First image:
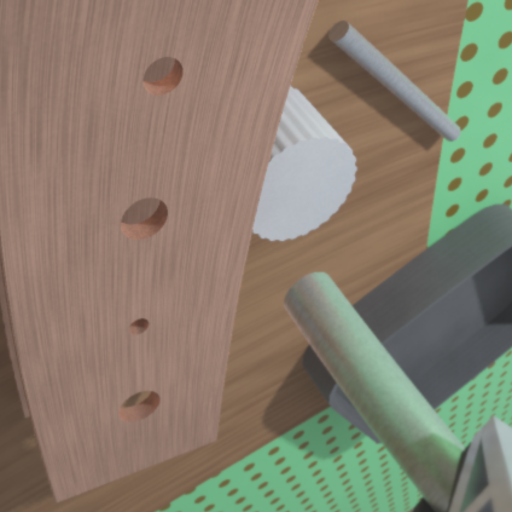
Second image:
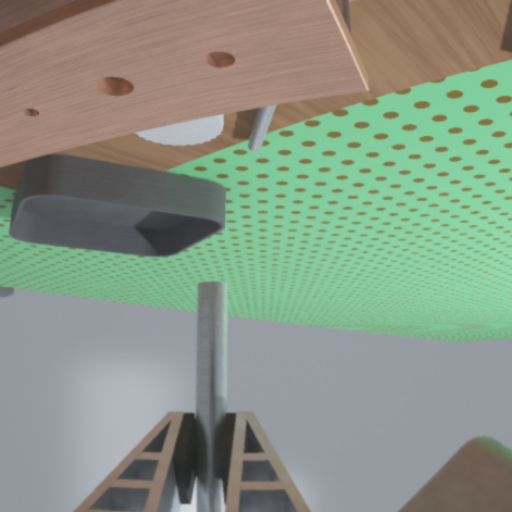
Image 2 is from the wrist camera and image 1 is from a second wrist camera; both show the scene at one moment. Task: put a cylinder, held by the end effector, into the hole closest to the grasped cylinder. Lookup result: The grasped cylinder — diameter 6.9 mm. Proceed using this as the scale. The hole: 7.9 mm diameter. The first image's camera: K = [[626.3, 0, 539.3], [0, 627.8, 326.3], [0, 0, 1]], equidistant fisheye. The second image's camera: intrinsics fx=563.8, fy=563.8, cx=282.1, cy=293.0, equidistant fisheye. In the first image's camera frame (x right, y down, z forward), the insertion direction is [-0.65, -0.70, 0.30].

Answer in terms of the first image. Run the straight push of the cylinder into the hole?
Yes. It's lined up and straight, so push it straight in.
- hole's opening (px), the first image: [163, 76]
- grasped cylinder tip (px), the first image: [307, 292]
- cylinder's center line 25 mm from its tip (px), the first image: [423, 446]
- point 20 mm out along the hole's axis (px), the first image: [196, 131]
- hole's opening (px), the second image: [219, 59]
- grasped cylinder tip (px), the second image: [212, 284]
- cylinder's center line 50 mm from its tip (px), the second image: [211, 504]
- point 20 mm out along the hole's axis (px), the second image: [216, 127]
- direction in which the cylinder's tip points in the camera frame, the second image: [0.00, -0.99, 0.16]
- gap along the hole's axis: 59.0 mm
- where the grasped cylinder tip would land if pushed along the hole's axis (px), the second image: [221, 59]
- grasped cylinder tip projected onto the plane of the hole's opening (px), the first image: [164, 74]
